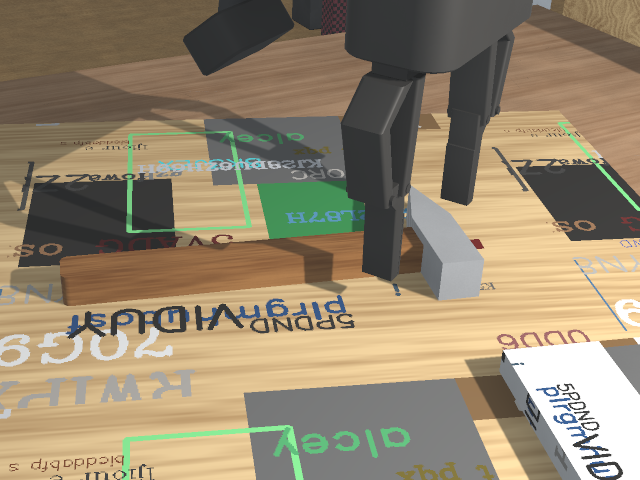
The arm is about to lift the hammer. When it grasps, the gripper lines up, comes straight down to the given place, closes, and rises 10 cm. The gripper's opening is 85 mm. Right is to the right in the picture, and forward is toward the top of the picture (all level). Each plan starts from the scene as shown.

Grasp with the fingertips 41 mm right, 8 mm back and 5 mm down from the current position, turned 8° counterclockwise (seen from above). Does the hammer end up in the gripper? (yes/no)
no

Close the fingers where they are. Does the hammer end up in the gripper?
Yes

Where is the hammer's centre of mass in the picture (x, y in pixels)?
(415, 248)

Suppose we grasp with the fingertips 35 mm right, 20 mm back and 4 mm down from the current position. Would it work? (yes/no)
no

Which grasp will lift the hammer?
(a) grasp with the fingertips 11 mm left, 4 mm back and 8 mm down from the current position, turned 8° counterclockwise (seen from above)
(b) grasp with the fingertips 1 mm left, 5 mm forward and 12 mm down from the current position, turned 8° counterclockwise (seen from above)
(b)

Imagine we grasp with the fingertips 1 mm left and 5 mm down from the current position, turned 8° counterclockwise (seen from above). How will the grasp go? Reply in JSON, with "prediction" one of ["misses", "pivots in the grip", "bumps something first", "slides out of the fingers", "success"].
{"prediction": "success"}
